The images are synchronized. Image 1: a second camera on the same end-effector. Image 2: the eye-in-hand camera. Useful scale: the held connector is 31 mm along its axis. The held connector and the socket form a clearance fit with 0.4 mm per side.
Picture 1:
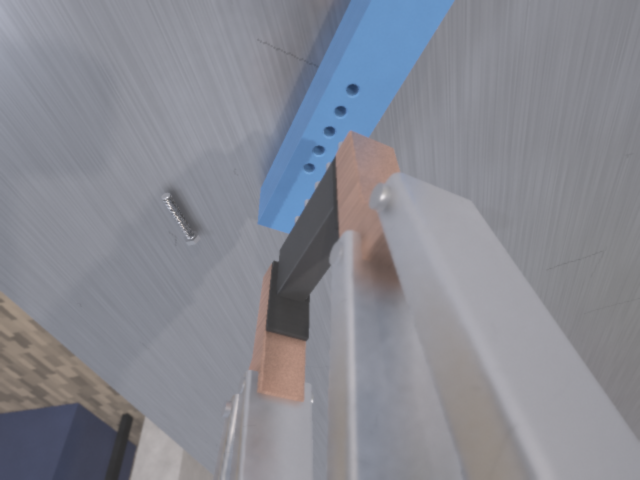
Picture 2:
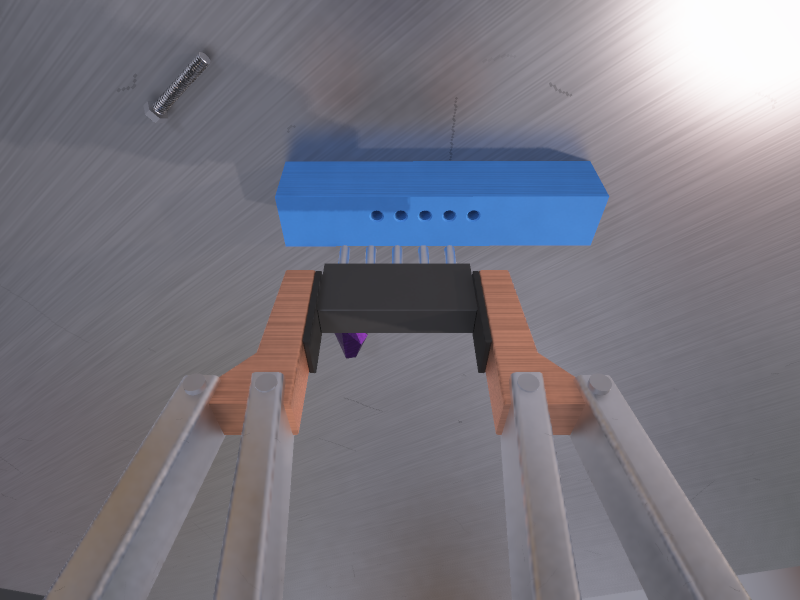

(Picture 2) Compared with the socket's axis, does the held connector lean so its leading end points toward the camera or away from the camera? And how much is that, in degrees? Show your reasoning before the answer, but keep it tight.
If it were straight, the held connector would be seen about 40° from end-on
It's seen about 38° from end-on
Its tail end leans 40 - 38 = 2° toward the camera, so its leading end points away from the camera
Final answer: away, 2°
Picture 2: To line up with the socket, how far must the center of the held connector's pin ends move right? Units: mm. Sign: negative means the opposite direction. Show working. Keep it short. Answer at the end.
Leading end at [397, 249], socket at [424, 216]
Gap along the axis ≈ 16.7 mm
Pushed straight in, it lands at [396, 216]
Its miss has a component of 28.0 px left
Scale that way ≈ 3.02 px/mm
Offset = 28.0 / 3.02 = 9.3 mm
Final answer: 9.3
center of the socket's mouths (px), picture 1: [329, 132]
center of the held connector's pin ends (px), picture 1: [319, 185]
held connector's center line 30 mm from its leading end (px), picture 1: [319, 254]
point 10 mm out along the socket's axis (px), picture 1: [331, 150]
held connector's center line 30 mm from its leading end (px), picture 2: [397, 320]
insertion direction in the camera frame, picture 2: [-0.01, -0.73, 0.68]
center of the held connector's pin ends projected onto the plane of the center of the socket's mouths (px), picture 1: [317, 154]
